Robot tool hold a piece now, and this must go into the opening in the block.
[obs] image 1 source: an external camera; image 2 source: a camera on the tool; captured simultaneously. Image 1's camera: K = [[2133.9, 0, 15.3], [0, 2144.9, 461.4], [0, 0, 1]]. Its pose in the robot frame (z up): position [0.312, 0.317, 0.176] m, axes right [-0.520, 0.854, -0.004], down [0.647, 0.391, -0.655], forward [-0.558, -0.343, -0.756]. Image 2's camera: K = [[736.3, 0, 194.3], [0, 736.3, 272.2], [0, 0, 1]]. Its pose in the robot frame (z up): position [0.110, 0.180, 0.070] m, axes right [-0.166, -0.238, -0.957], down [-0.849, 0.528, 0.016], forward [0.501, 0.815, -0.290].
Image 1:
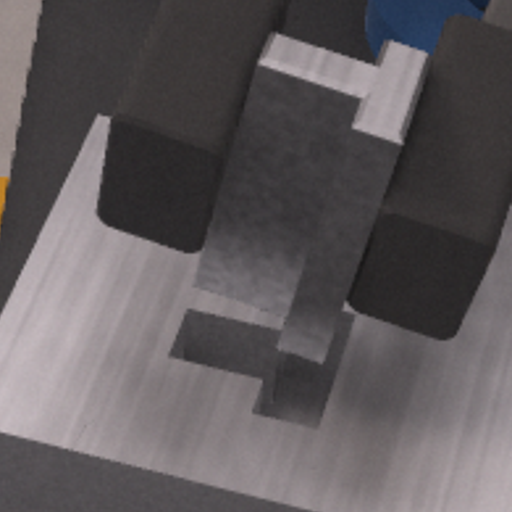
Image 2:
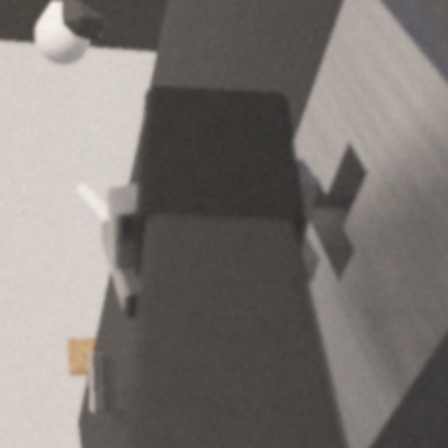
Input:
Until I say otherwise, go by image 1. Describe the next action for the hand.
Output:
Swing the piece's rear end 9° left and 4° towards the camera, pivoting on its tip. Move the piece 1.7 mm towards the camera. Then push it straight in.

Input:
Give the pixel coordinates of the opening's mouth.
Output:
(257, 351)

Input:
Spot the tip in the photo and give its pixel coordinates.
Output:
(267, 297)

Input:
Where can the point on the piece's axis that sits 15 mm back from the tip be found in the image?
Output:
(304, 182)

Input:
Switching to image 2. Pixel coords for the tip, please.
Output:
(304, 210)

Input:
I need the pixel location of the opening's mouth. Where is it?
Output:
(338, 202)

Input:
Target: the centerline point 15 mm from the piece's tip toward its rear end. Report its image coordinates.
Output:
(206, 227)

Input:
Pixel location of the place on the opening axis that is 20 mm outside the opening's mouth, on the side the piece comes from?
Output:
(210, 200)

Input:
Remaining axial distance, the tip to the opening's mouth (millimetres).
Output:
6.1 mm

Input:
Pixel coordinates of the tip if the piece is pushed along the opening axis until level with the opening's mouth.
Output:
(342, 210)

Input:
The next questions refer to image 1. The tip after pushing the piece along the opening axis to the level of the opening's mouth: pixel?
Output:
(262, 339)
